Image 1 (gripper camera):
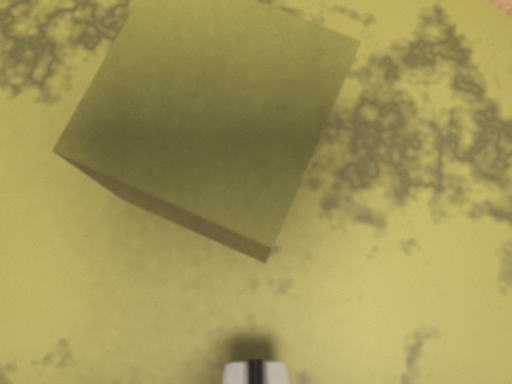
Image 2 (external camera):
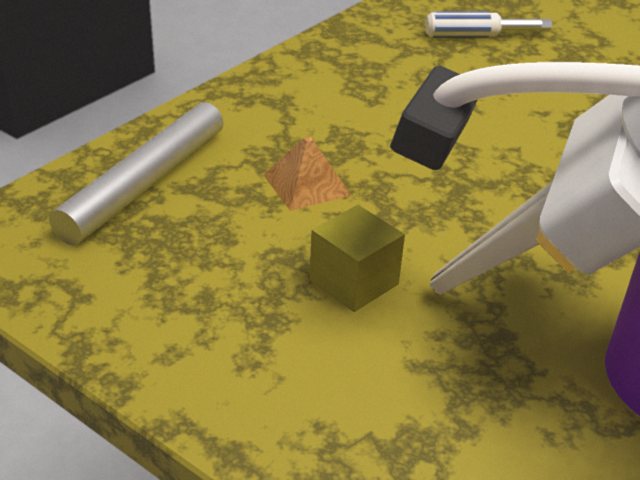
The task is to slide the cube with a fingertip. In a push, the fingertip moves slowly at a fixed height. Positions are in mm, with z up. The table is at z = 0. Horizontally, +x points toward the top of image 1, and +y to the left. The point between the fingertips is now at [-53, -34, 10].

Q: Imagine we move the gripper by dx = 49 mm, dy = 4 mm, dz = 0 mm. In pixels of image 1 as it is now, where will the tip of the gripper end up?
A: [236, 140]

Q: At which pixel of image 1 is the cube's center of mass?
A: [220, 134]

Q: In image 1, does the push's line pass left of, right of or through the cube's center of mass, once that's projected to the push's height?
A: Right of it

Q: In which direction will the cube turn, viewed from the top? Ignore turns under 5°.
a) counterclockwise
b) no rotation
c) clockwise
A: a
